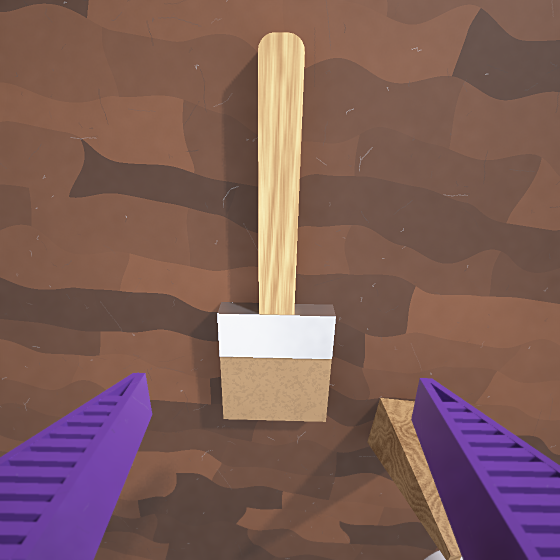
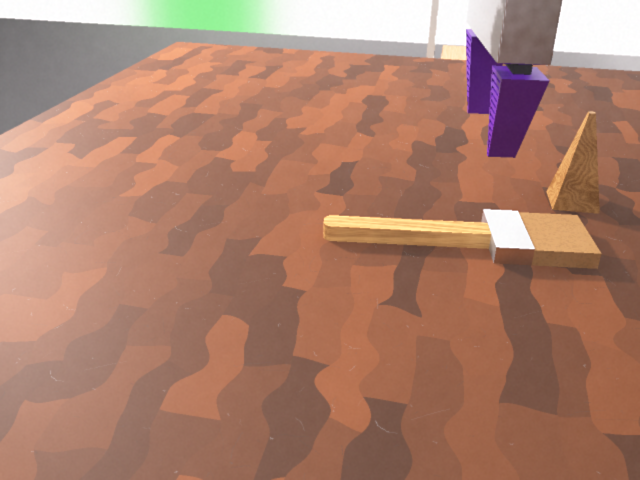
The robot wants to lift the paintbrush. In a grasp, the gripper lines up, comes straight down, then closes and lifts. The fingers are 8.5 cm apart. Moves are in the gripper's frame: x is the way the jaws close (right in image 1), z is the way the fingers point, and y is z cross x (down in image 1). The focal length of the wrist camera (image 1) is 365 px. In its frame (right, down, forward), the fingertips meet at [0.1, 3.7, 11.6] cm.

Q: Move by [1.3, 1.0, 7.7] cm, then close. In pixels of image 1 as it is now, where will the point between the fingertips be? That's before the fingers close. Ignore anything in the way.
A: [308, 310]

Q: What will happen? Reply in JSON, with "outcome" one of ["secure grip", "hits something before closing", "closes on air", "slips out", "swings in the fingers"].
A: {"outcome": "hits something before closing"}

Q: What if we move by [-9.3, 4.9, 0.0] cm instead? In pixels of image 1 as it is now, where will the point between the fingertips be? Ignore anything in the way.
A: [31, 494]

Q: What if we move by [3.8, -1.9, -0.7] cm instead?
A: [418, 361]

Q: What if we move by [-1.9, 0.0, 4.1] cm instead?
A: [238, 328]

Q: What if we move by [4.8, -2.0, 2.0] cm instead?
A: [422, 313]

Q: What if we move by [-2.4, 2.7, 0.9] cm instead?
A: [216, 436]

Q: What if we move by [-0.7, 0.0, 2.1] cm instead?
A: [264, 357]

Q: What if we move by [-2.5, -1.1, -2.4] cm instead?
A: [181, 427]

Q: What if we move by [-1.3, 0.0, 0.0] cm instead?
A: [239, 394]
